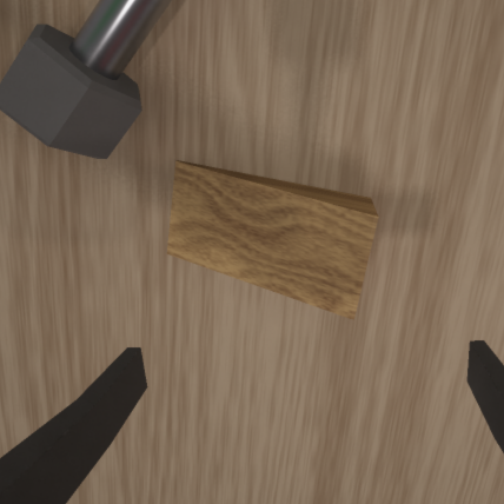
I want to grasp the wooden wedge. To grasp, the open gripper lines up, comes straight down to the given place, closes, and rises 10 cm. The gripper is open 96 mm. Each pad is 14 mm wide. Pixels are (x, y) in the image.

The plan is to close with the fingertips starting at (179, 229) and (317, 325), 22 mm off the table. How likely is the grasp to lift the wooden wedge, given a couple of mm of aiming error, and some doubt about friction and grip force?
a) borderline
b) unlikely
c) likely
b
